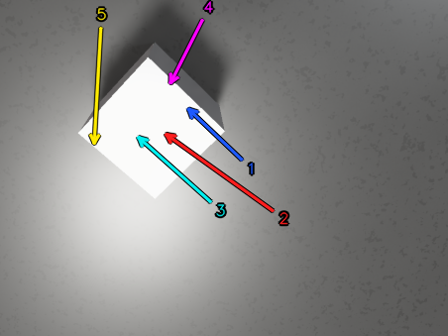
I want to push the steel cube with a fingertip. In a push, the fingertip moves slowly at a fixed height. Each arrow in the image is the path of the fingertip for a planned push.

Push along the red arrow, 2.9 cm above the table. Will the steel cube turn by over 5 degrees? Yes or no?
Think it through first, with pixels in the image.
The push goes from [272, 210] to [166, 134].
In the image, it goes mostly left.
The center of mass is at [154, 118]. Projected to the push's height, it's at [153, 125].
The push's line passes through the center of mass.
Pushing left, through the center of mass, slides it with almost no turn.
Answer: No
